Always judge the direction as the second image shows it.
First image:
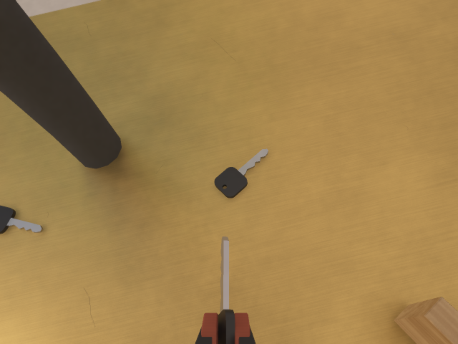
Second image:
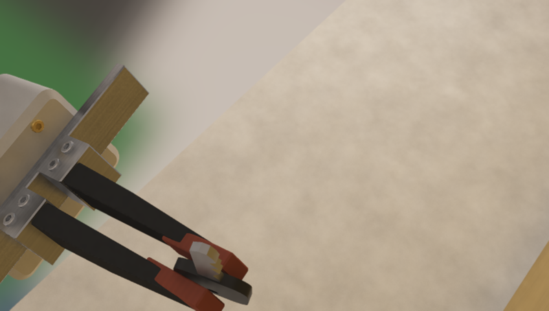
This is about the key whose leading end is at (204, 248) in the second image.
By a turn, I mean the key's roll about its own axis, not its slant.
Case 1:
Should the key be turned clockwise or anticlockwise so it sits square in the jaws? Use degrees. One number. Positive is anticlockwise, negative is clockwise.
-12
